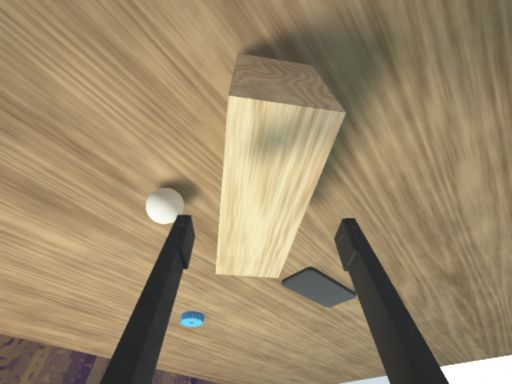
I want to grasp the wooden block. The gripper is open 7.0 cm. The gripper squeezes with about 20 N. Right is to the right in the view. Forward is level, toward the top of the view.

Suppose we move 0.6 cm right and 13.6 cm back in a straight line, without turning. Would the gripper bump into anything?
No.
